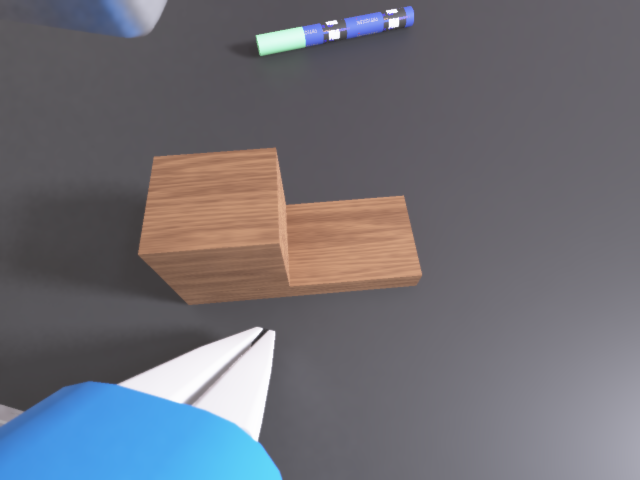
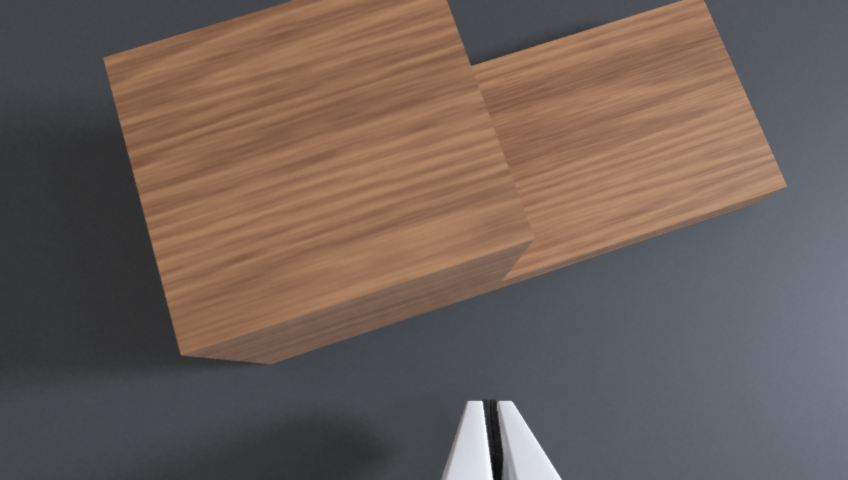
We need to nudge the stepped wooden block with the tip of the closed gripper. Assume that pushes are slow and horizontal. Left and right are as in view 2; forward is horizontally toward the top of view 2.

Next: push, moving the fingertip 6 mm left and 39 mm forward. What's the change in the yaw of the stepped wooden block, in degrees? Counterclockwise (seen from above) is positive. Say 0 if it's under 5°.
7

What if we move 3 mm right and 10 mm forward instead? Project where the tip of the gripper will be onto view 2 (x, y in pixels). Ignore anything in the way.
(497, 375)

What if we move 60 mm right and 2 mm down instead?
(748, 421)

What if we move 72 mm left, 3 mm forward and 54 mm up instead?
(46, 425)
